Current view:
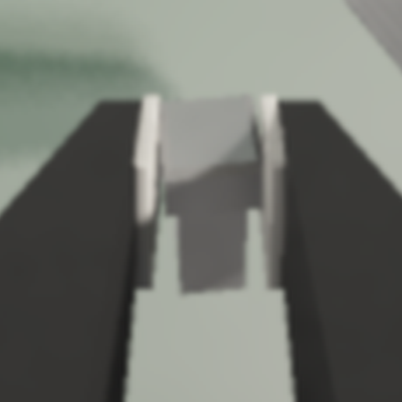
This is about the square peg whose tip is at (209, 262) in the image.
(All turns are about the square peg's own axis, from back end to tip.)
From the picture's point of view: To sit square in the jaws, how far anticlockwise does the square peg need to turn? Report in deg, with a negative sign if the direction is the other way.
-6

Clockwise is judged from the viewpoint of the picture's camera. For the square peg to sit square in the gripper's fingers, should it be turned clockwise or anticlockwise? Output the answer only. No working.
Clockwise

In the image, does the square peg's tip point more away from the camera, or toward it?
Away
